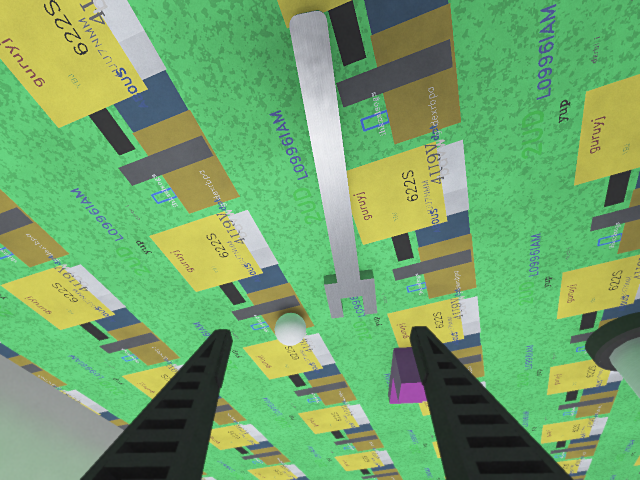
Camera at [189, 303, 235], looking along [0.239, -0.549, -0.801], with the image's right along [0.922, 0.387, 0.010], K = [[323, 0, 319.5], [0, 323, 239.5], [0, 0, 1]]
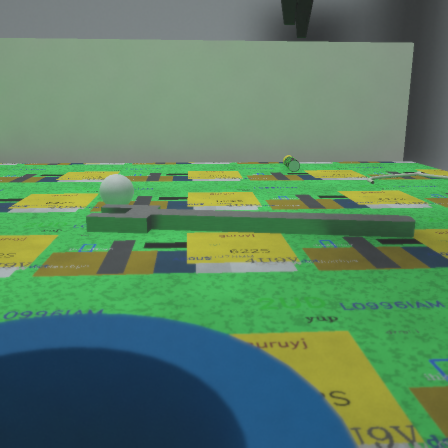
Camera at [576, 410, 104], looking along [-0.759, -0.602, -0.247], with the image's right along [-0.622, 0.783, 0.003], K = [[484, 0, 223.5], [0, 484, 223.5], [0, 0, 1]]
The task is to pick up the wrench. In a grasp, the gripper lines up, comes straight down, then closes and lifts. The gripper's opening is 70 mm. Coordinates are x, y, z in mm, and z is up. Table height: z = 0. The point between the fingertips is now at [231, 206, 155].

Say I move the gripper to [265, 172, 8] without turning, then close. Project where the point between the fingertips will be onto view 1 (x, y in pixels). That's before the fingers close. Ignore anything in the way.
[340, 220]

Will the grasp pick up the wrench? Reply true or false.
true

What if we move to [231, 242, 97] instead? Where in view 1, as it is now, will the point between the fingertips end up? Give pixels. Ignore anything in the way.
[348, 188]

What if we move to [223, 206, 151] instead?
[303, 318]
